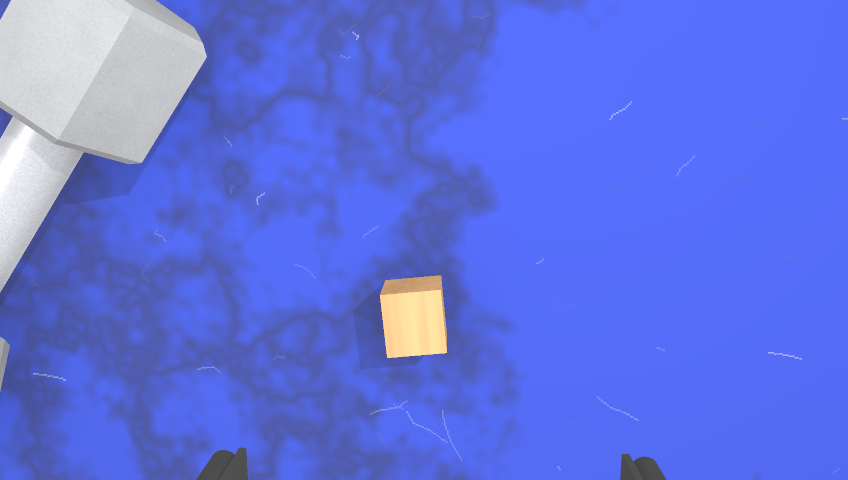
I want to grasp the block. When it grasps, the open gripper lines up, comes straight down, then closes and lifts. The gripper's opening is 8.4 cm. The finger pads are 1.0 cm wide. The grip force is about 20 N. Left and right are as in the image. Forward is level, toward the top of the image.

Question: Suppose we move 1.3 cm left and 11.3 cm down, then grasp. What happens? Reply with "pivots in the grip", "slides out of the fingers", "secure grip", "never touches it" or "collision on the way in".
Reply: secure grip

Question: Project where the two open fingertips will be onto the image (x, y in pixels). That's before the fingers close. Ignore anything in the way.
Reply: (298, 317) and (512, 319)
